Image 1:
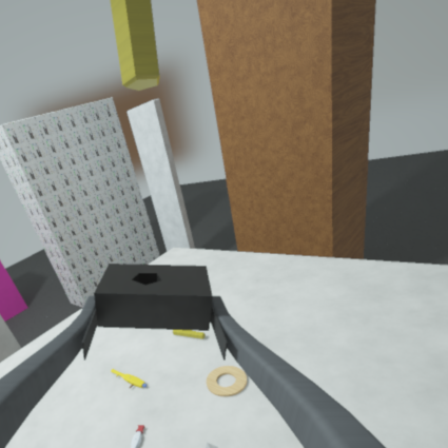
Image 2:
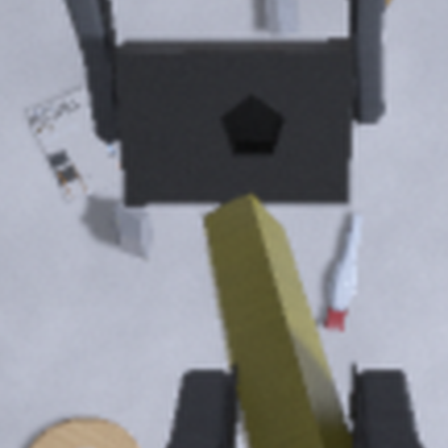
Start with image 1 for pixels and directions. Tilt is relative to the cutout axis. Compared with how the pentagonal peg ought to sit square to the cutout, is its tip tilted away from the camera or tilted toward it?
Toward it

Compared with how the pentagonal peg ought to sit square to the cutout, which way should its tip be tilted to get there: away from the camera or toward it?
Away from the camera

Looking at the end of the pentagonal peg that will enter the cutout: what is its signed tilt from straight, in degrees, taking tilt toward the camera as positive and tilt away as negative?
10°

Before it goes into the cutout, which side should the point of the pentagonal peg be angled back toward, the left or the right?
It should be angled back toward the left.

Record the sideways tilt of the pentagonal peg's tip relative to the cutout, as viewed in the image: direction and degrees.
Right, 8°
